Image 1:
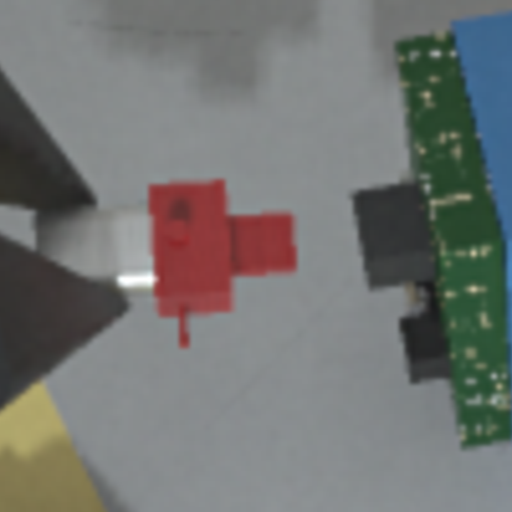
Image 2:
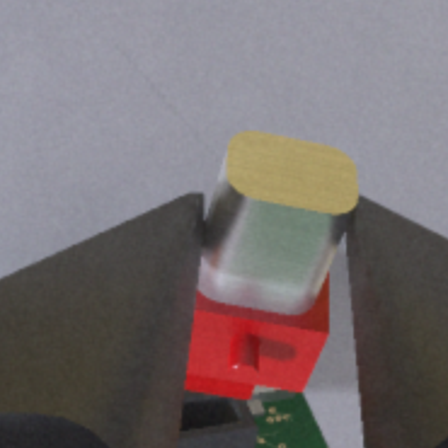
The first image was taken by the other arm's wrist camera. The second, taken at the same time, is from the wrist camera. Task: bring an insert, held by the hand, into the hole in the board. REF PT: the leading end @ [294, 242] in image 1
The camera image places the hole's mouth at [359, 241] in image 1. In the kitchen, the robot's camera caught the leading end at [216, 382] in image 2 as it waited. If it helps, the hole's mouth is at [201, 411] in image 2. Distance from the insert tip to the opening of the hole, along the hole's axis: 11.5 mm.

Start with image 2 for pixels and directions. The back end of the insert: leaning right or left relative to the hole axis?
right
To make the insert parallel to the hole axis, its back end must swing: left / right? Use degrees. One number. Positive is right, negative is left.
-5.4
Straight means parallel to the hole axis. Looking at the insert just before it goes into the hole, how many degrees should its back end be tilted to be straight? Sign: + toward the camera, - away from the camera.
-7.4°
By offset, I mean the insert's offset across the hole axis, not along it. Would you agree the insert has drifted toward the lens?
Yes
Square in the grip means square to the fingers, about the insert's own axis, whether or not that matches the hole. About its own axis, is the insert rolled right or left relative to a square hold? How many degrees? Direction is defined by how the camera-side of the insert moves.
0.9 deg left
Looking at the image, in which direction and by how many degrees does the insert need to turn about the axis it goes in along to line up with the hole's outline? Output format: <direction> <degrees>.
counterclockwise 19.5
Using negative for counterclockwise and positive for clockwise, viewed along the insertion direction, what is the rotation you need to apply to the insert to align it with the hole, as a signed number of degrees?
-19.5°
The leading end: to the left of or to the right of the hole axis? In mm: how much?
1 mm right
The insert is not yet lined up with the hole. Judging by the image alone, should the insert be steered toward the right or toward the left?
Toward the left
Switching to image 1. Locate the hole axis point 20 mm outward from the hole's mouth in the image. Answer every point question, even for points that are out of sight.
[251, 261]
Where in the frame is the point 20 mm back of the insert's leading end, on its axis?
[181, 250]
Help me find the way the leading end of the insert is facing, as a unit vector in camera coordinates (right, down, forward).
[0.98, -0.07, 0.20]
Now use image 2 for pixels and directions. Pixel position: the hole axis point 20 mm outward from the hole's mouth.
[219, 318]
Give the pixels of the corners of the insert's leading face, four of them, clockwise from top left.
[185, 364], [249, 375], [247, 400], [182, 389]
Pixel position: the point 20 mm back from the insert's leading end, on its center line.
[247, 297]
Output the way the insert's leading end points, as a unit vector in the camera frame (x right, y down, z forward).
[-0.26, 0.71, 0.65]
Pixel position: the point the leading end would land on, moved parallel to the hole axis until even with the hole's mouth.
[205, 434]
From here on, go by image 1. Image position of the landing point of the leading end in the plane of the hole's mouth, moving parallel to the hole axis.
[357, 230]
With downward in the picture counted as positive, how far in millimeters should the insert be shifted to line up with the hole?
+2 mm
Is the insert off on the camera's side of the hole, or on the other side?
the camera's side
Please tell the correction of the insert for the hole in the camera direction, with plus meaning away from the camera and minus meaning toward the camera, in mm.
+4 mm
